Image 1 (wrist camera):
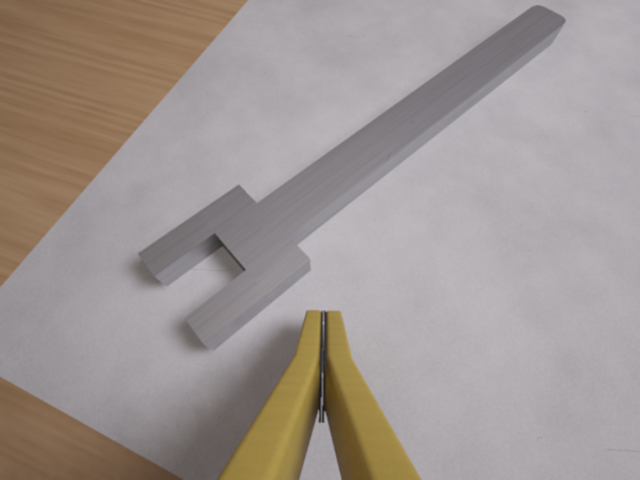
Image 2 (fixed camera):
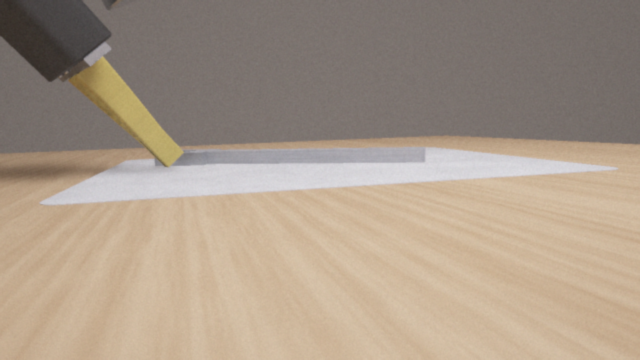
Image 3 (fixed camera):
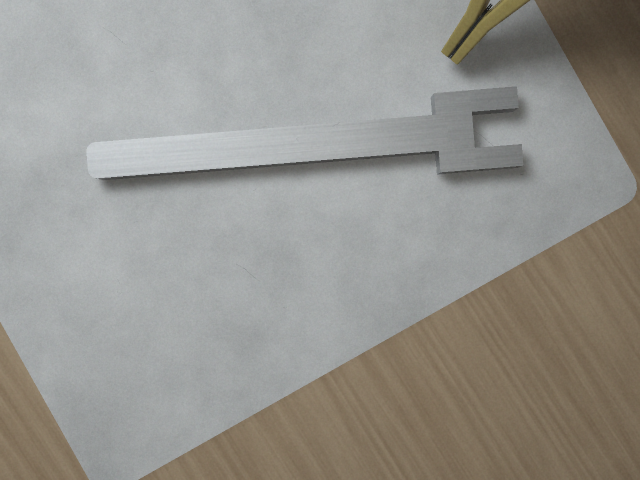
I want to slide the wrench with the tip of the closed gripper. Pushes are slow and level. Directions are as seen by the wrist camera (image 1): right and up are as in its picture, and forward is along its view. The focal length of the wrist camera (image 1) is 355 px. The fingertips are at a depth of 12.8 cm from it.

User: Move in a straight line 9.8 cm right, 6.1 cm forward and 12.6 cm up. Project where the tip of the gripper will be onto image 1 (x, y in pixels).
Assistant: (506, 68)

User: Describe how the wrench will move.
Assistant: It slides along with almost no turn.
